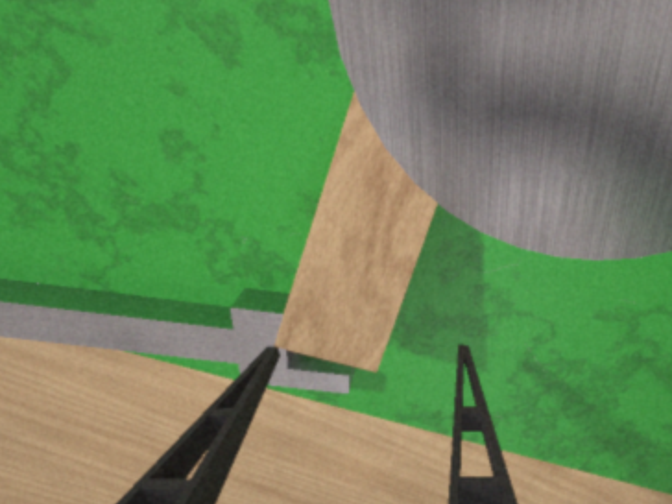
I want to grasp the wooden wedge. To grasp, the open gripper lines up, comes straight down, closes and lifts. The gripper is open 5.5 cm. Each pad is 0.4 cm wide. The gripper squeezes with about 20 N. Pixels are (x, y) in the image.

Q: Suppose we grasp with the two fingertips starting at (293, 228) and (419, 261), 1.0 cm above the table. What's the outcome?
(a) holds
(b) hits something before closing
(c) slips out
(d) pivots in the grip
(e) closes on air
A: a
